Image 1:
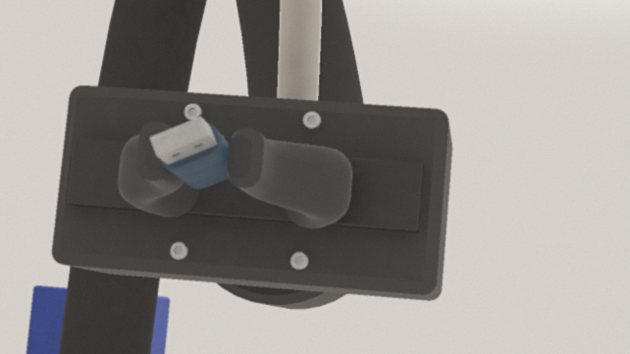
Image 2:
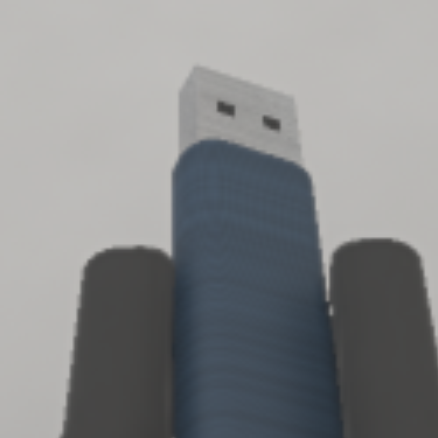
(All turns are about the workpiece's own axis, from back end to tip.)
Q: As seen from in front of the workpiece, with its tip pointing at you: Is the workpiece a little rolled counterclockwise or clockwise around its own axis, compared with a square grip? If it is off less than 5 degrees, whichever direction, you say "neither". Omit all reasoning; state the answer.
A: Counterclockwise

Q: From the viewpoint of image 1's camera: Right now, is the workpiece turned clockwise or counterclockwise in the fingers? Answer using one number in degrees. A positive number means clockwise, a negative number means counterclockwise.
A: -27

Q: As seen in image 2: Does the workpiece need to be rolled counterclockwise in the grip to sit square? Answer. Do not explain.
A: Yes
